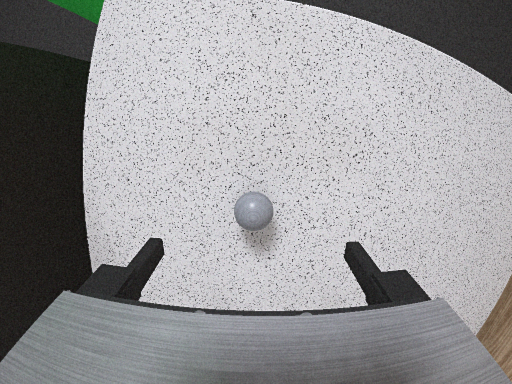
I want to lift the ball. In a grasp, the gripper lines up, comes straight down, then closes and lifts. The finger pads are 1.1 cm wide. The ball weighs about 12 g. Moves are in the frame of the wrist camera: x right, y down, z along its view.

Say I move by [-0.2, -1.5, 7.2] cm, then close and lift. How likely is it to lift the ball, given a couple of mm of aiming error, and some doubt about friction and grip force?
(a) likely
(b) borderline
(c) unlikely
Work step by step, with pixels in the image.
Open fingertips: [190, 212] and [315, 214]
Their height above the table: 1.8 cm
Way in: clear.
The fingers overlap it by 1.5 cm from their tips.
Width at the pads: 3.2 cm
Once gripped, the pads press on it about 10° from head-on.
Weight: about 12 g
Center of mass: [253, 211], 0.2 cm horizontally from the middle of where it's gripped
The pads can hold that.
Answer: a
